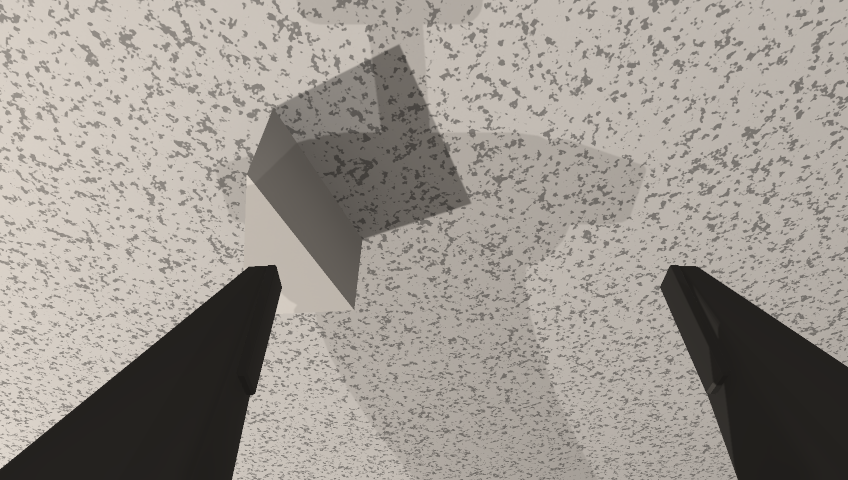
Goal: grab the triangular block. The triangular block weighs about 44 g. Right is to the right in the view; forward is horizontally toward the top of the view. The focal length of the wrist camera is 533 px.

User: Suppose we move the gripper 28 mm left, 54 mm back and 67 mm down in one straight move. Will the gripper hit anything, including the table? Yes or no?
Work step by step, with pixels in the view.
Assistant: Path of the gripper's tip: (472, 275) to (370, 240)
Height above the table: 91 mm to 23 mm
After 73 mm, a finger hits the triangular block at (267, 251).
Answer: Yes

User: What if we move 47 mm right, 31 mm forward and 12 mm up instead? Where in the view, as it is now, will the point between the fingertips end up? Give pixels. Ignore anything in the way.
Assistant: (835, 181)

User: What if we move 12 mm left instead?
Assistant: (407, 275)

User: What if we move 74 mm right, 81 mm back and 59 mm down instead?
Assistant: (645, 306)

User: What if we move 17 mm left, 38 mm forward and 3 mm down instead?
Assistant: (373, 86)
